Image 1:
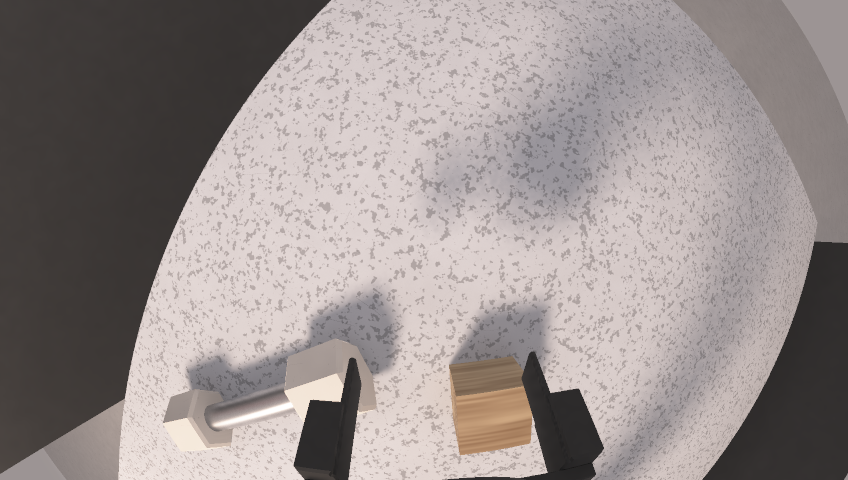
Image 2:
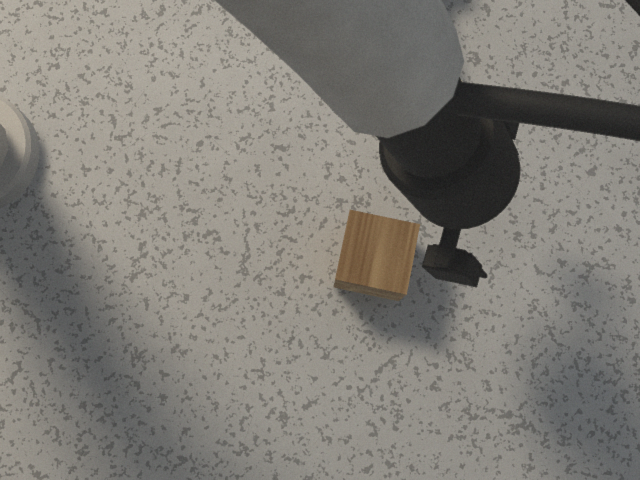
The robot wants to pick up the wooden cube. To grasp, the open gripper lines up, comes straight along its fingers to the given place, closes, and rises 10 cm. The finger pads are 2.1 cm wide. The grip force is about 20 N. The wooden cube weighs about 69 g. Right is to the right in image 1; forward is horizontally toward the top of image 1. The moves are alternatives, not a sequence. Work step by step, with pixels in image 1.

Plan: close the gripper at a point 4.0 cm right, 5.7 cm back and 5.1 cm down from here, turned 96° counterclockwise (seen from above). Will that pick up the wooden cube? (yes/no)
Open fingertips: (491, 361) and (496, 451)
Their height above the table: 3.5 cm
Way in: clear.
The fingers overlap it by 2.0 cm from their tips.
Width at the pads: 4.9 cm
Once gripped, the pads press on it head-on.
Weight: about 69 g
Center of mass: (488, 403)
The pads can hold that.
Answer: yes

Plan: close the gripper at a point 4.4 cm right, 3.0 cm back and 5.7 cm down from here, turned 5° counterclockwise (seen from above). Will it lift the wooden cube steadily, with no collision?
Open fingertips: (445, 380) and (555, 361)
Their height above the table: 2.9 cm
Way in: clear.
The fingers overlap it by 2.7 cm from their tips.
Width at the pads: 4.9 cm
Once gripped, the pads press on it head-on.
Weight: about 69 g
Center of mass: (488, 403)
The pads can hold that.
Answer: Yes

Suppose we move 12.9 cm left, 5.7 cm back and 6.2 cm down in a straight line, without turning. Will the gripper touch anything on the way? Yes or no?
Path of the gripper's tip: (443, 371) to (262, 393)
Height above the table: 8.6 cm to 2.4 cm
After 10.0 cm, a finger hits the dumbbell at (365, 405).
Answer: Yes

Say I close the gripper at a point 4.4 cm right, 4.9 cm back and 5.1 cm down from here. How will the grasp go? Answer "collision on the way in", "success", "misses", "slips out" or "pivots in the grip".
Open fingertips: (444, 404) and (554, 393)
Their height above the table: 3.5 cm
Way in: clear.
The fingers overlap it by 2.0 cm from their tips.
Width at the pads: 4.9 cm
Once gripped, the pads press on it head-on.
Weight: about 69 g
Center of mass: (488, 403)
The pads can hold that.
Answer: success

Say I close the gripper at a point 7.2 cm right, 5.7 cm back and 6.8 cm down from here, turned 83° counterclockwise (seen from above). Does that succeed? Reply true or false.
Open fingertips: (521, 435) and (542, 347)
Their height above the table: 1.8 cm
Way in: clear.
The fingers overlap it by 0.8 cm from their tips.
They meet a corner or a slope.
That's too steep for friction to hold.
Answer: false

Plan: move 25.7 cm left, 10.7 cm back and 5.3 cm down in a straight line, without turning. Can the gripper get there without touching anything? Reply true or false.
Path of the gripper's tip: (443, 371) to (156, 416)
Height above the table: 8.6 cm to 3.3 cm
After 24.0 cm, a finger hits the dumbbell at (209, 443).
Answer: false

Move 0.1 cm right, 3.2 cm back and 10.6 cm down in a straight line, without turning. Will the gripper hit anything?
Path of the gripper's tip: (443, 371) to (433, 351)
Height above the table: 8.6 cm to -2.0 cm
After 5.2 cm, a finger hits the wooden cube at (510, 388).
Answer: Yes

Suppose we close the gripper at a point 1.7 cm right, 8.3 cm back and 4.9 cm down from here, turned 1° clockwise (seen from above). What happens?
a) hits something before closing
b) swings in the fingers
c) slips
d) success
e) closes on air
Open fingertips: (404, 445) and (513, 439)
Their height above the table: 3.8 cm
Way in: a finger hits the wooden cube at (519, 445).
Answer: a
